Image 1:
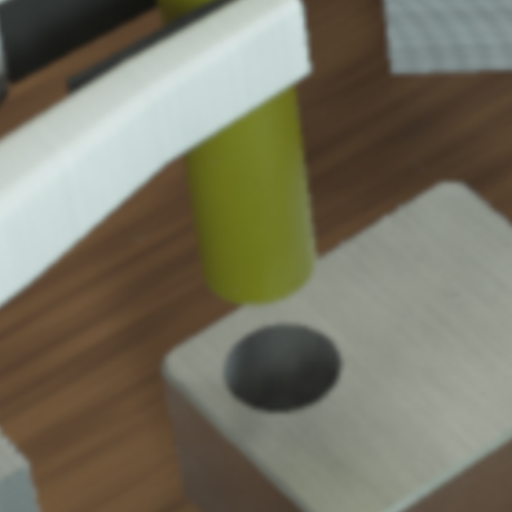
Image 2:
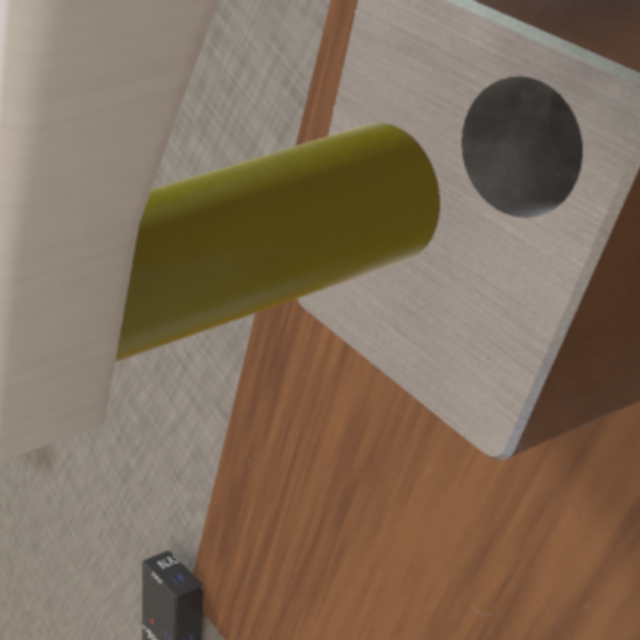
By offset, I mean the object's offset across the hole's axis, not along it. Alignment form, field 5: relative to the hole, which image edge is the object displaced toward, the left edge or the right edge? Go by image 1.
Left edge

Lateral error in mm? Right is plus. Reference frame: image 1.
-1 mm

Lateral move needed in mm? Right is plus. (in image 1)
1 mm

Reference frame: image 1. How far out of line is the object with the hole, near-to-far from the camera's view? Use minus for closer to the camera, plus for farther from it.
+1 mm
